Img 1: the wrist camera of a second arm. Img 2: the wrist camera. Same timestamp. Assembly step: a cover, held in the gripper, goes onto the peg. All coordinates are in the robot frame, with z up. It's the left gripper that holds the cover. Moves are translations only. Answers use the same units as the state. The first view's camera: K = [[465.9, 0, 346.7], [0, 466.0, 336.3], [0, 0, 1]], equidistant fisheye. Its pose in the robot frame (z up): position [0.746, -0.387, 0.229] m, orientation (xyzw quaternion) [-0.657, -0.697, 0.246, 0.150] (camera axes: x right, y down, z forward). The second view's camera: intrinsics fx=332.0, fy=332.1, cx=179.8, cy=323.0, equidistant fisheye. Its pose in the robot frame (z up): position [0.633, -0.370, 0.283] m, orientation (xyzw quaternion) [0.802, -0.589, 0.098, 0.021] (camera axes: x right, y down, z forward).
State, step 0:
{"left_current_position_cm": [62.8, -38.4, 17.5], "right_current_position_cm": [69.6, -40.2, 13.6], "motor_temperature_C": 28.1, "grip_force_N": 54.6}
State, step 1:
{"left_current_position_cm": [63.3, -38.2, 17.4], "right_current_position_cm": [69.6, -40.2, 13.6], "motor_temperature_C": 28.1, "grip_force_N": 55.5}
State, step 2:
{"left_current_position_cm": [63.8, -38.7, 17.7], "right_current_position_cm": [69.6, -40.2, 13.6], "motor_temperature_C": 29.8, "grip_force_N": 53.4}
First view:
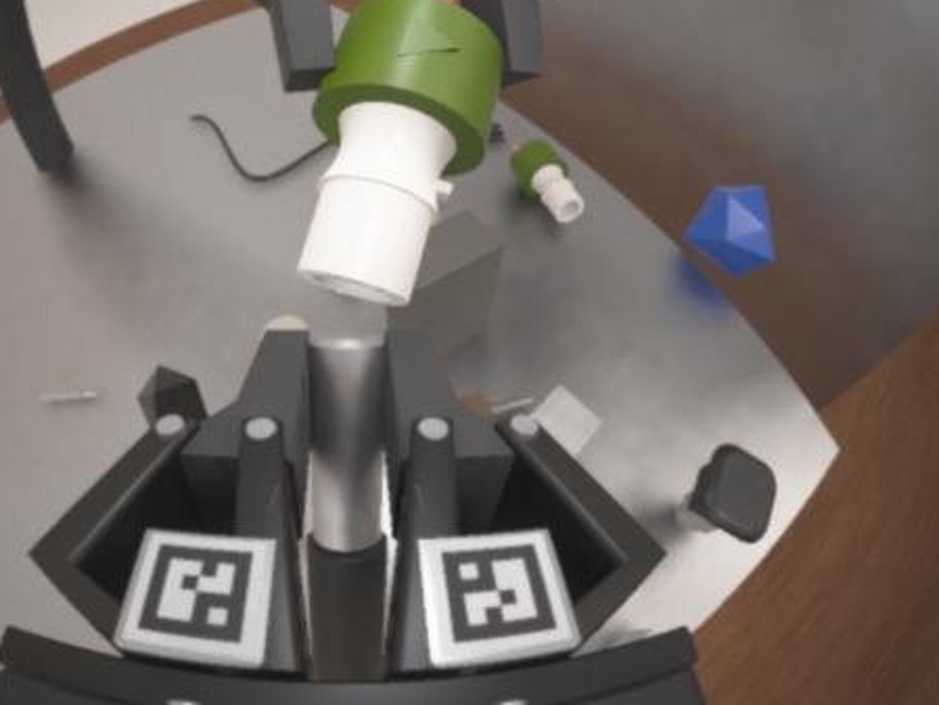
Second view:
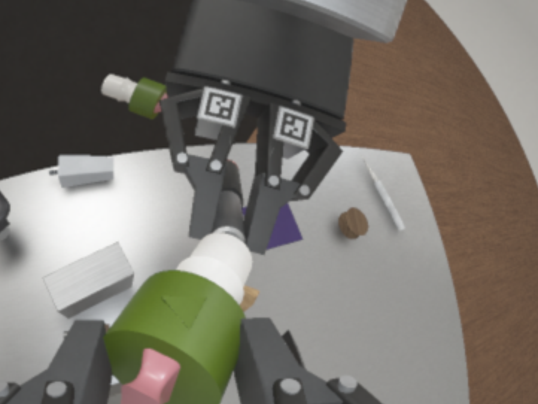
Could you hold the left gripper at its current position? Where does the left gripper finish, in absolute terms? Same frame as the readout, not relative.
[63.8, -38.7, 17.7]
